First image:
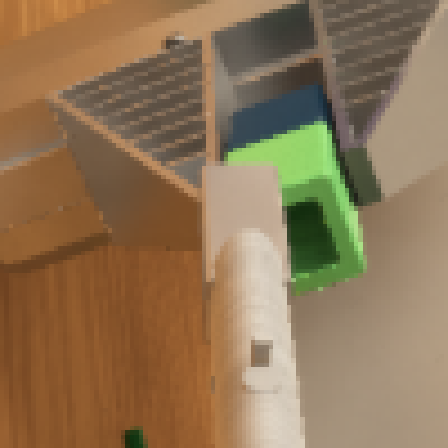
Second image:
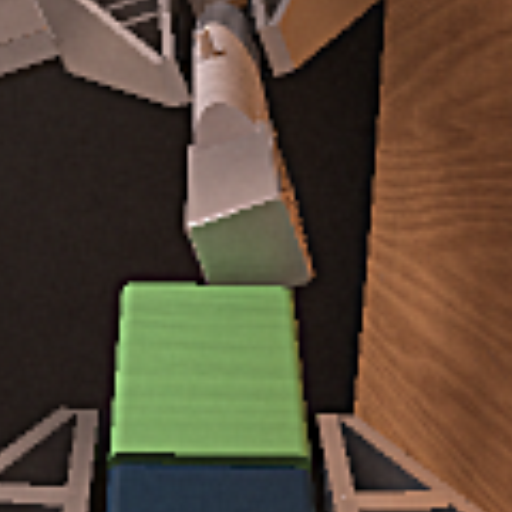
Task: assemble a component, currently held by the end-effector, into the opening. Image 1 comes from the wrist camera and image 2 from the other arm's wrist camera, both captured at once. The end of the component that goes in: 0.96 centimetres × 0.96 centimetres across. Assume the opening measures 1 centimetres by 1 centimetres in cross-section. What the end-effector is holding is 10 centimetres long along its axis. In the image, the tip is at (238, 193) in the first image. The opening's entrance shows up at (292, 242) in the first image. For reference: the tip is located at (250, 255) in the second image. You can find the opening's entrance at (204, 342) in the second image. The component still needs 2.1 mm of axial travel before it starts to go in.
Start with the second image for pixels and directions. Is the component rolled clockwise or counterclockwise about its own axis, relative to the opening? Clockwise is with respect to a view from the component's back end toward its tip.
Clockwise
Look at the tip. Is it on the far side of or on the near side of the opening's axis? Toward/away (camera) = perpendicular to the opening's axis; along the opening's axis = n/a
Near side
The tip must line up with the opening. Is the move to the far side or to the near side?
Far side
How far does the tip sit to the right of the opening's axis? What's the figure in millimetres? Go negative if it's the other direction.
+5
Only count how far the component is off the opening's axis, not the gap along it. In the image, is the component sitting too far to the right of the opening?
Yes
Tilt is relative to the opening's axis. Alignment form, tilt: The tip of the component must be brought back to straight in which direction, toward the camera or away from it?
The tip must be brought back 15° away from the camera.
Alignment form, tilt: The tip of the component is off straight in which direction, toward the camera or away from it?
The tip is off straight by 15° toward the camera.
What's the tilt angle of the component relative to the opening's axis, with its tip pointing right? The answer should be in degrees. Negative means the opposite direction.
+1
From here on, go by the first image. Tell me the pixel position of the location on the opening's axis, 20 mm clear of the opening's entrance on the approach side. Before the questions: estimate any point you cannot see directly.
(292, 314)
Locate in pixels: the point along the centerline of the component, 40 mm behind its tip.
(257, 432)
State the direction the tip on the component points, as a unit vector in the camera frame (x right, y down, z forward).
[-0.07, -0.70, 0.71]
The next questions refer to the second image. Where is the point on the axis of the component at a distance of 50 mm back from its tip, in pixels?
(232, 101)
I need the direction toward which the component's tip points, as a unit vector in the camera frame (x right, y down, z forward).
[0.02, 0.26, -0.97]
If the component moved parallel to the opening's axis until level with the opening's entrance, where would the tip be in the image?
(251, 269)
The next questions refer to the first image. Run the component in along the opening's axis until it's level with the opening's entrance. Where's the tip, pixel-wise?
(239, 187)
